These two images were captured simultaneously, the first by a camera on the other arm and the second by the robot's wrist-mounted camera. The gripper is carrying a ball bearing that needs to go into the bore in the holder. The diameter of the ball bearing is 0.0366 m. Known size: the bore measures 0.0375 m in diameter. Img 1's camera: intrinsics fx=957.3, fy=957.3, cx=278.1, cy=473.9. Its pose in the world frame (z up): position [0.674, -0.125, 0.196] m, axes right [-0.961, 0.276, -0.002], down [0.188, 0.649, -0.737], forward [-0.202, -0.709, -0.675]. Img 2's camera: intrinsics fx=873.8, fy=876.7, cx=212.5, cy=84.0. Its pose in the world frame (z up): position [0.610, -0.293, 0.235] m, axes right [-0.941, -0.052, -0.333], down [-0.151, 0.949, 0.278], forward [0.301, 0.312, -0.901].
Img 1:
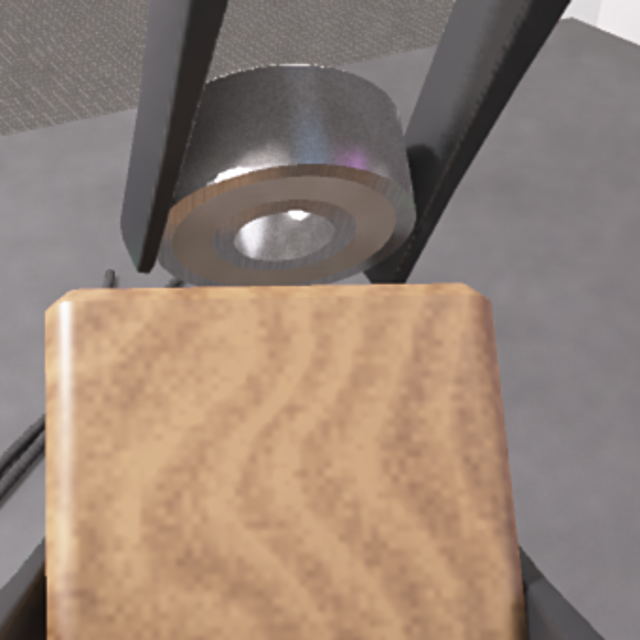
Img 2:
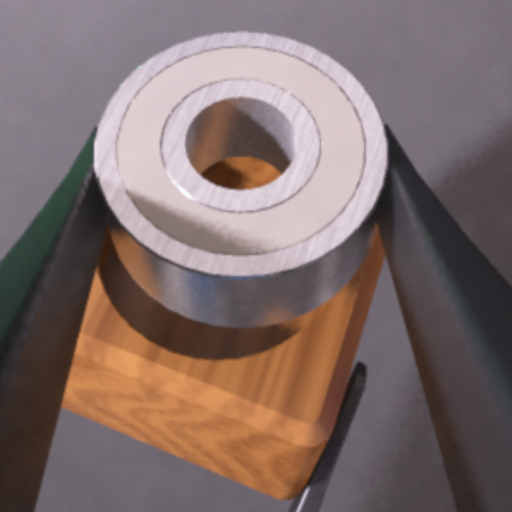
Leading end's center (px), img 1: [284, 237]
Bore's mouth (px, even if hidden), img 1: [266, 350]
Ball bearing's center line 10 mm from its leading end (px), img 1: [276, 173]
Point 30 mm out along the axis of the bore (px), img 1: [254, 149]
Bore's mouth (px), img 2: [218, 236]
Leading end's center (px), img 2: [241, 199]
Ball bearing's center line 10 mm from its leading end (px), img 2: [240, 159]
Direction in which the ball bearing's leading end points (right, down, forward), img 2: [0.03, 0.61, 0.79]
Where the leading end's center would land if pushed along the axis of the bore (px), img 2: [237, 248]
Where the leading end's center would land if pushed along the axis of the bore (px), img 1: [291, 347]
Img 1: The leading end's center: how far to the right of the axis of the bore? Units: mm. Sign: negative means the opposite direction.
3.4
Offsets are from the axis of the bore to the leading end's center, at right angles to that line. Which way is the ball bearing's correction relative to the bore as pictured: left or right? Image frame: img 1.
Left
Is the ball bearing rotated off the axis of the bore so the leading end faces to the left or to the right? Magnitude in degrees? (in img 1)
3° right
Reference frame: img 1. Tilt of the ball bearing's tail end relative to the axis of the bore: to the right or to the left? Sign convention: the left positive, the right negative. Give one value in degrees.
3
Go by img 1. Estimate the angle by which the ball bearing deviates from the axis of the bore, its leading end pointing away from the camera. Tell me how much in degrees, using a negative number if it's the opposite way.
-1
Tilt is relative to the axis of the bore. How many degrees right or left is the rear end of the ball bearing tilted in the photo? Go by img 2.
3° left.
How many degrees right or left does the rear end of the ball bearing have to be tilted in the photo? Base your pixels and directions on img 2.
3° right.
